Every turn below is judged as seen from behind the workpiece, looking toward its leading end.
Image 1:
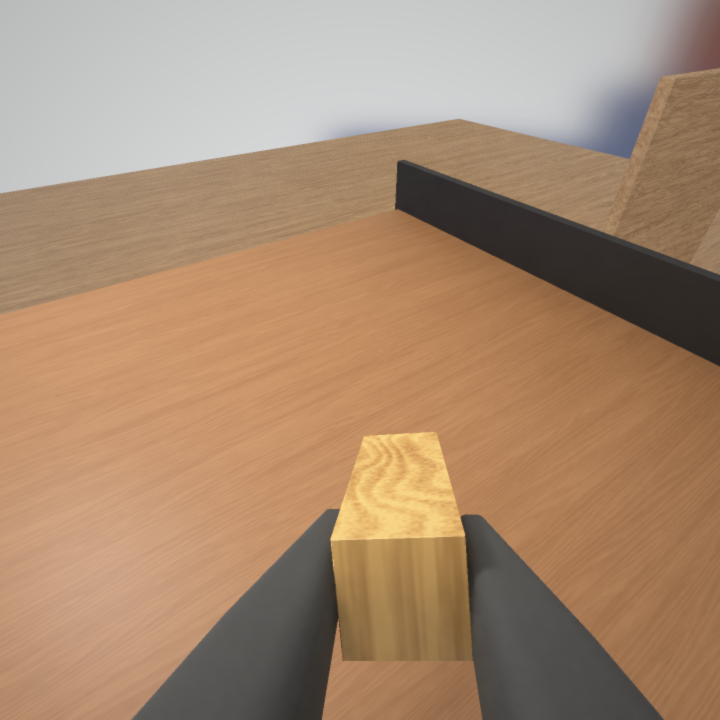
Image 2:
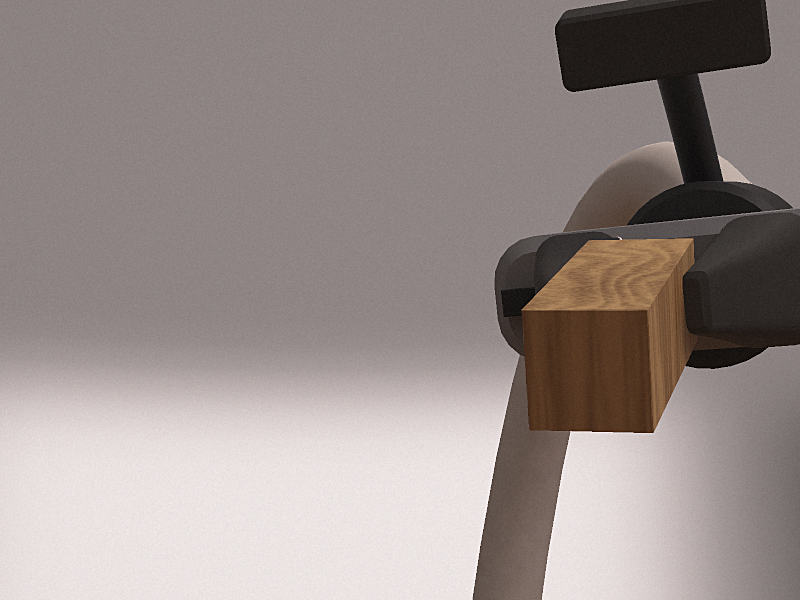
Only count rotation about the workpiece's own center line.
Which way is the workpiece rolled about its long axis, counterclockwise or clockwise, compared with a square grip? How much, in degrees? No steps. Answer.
5 degrees counterclockwise
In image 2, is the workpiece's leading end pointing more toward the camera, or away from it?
toward
